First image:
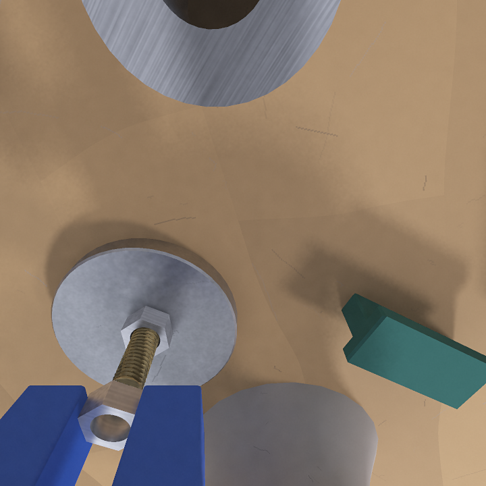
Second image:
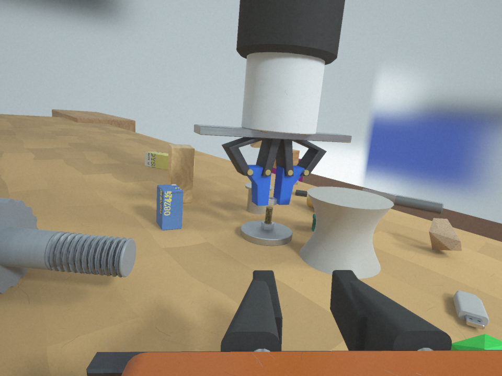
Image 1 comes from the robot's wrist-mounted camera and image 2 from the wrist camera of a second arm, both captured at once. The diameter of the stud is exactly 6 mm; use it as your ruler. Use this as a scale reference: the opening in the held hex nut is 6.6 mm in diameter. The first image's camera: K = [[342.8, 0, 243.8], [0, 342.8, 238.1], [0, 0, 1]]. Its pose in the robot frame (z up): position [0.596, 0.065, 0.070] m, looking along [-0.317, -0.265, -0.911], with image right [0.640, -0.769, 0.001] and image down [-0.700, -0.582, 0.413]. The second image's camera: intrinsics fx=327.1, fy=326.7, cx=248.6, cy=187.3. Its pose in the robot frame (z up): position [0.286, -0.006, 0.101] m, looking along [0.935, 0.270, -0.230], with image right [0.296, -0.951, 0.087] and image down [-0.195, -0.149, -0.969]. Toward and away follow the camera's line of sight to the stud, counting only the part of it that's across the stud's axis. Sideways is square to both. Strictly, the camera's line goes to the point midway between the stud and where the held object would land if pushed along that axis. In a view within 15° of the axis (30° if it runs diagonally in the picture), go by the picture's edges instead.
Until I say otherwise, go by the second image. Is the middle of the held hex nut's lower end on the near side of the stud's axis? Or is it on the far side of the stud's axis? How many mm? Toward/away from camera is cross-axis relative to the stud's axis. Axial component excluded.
Near side, 0.1 mm
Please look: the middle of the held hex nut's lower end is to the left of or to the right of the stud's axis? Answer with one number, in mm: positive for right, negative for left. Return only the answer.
0.0
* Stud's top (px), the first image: (125, 389)
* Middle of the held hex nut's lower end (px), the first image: (120, 402)
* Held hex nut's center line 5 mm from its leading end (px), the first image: (110, 428)
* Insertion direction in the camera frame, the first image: [0.00, -0.41, 0.91]
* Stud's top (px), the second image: (269, 207)
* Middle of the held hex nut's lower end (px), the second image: (269, 204)
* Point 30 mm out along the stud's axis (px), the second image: (273, 171)
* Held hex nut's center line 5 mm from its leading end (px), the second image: (270, 198)
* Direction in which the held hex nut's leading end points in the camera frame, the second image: [-0.09, 0.97, 0.23]
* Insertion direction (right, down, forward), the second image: [-0.09, 0.97, 0.23]
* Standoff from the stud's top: 2.6 mm
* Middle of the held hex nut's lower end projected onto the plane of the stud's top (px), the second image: (269, 207)
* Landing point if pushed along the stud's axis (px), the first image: (125, 390)
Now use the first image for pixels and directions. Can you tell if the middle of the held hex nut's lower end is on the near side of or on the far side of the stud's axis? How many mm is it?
Far side, 0.1 mm
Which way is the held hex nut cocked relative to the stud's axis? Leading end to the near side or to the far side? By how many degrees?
0°
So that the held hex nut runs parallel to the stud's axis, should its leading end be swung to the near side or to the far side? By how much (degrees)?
0°
